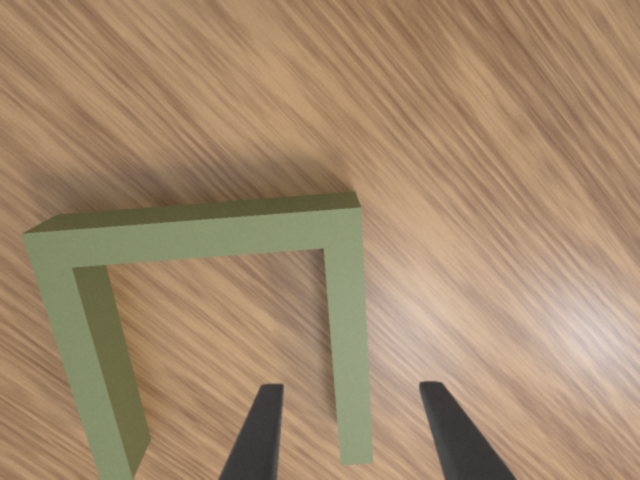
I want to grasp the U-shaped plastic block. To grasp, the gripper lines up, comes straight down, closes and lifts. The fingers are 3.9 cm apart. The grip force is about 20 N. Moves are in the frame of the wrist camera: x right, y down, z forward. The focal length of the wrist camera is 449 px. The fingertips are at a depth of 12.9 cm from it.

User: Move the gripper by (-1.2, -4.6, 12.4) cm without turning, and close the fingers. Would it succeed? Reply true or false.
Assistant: false

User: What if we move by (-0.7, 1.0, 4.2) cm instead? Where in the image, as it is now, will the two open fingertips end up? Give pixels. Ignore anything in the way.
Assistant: (273, 377) and (375, 375)

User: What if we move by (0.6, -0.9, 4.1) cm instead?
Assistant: (309, 328) and (412, 327)
